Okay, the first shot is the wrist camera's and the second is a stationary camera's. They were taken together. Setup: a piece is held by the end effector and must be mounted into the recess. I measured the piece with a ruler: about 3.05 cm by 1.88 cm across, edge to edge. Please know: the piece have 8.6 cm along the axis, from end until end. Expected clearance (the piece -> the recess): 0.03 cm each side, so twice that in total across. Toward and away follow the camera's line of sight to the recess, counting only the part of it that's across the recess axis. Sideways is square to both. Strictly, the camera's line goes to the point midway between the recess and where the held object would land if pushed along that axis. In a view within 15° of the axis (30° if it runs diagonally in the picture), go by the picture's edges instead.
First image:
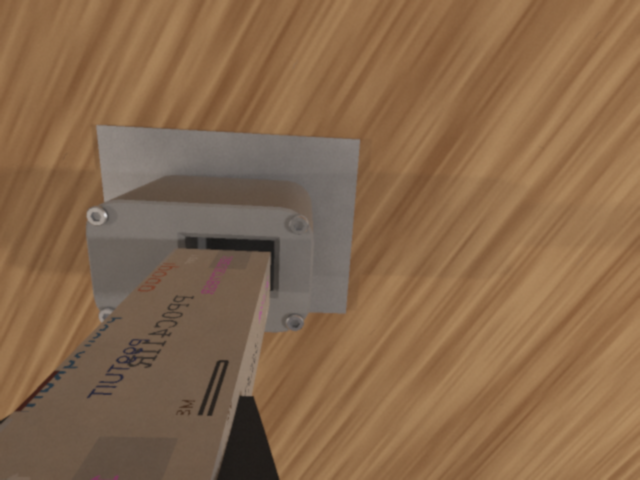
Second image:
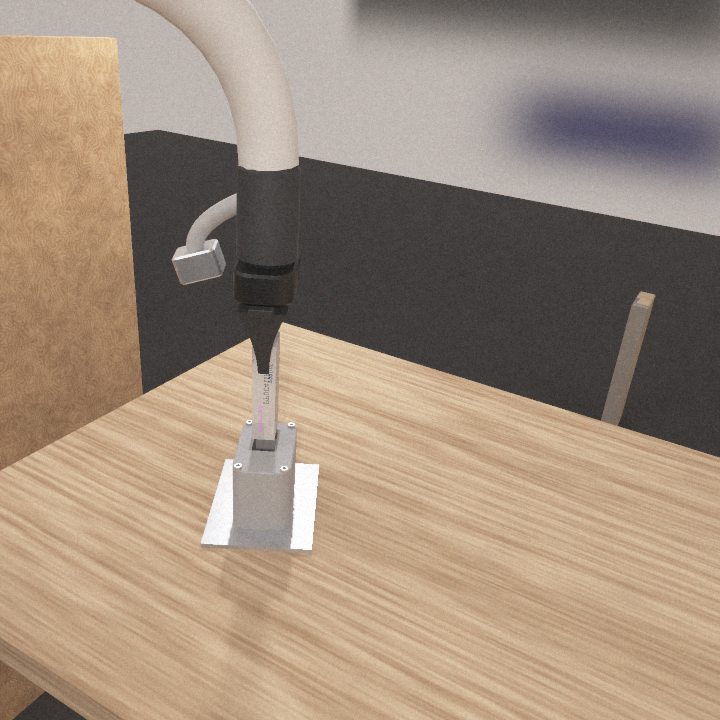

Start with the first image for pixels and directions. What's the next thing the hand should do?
It's lined up and straight, so guide it straight in.
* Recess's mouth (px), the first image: (229,266)
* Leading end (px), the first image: (223,277)
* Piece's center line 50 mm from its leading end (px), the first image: (177,367)
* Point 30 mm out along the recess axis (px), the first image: (209,304)
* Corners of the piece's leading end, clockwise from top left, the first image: (175,248), (270,252), (269,304), (177,301)
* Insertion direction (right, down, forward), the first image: [-0.03, -0.30, 0.95]
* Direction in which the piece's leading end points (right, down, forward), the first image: [-0.03, -0.30, 0.95]
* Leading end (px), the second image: (265,430)
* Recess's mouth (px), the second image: (265,439)
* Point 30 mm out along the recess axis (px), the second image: (265,409)
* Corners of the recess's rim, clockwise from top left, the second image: (256,429), (278,430), (274,450), (251,448)
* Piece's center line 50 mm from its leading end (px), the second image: (265,378)
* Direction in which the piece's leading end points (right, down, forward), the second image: [-0.07, 0.89, 0.45]
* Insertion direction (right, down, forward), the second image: [-0.08, 0.89, 0.45]
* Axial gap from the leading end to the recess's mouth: 10 mm
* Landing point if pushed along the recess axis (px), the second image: (265,439)
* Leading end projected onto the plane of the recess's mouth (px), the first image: (228,266)
